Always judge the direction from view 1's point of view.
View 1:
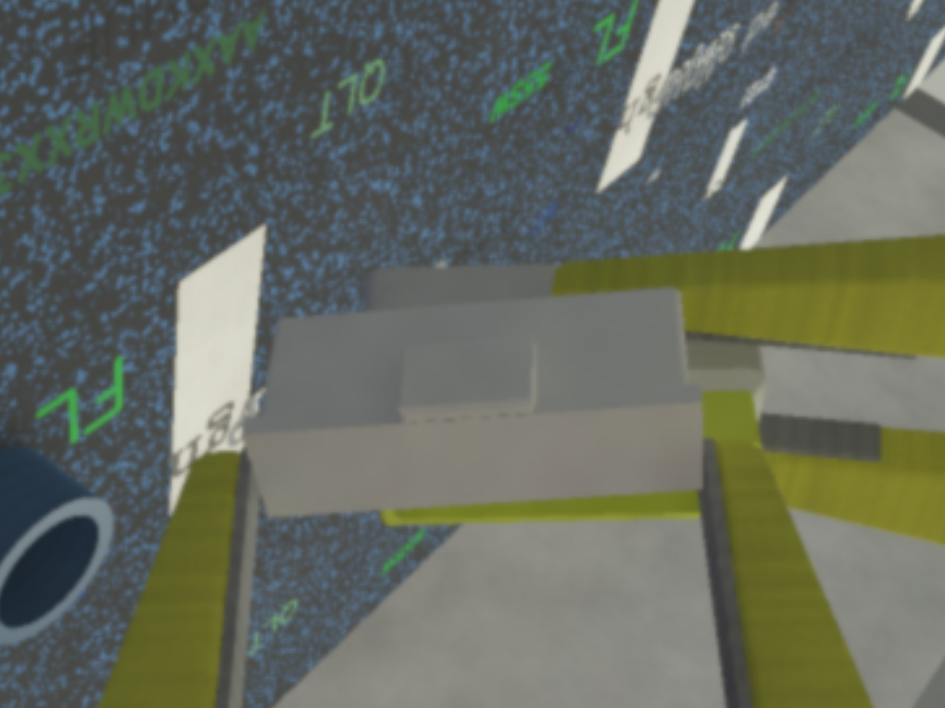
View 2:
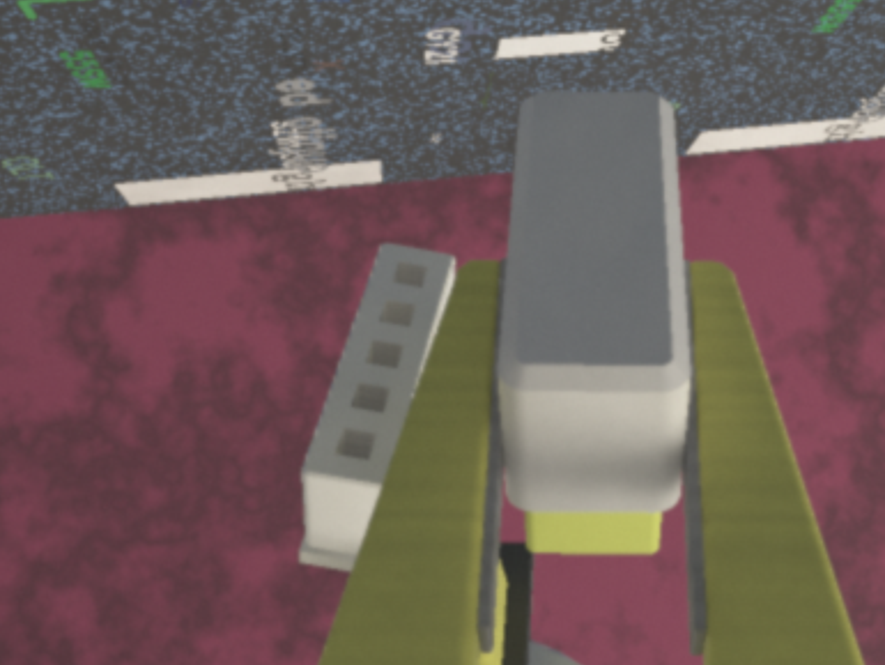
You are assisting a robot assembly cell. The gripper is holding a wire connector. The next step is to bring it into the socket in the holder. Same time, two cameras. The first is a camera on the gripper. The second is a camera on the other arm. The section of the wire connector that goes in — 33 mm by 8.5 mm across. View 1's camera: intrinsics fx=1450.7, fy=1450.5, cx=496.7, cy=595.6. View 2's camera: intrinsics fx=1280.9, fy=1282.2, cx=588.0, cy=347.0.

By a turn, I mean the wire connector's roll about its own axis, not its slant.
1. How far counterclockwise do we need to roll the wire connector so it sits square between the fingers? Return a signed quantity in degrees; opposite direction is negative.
-6
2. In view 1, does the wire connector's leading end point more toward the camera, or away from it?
away
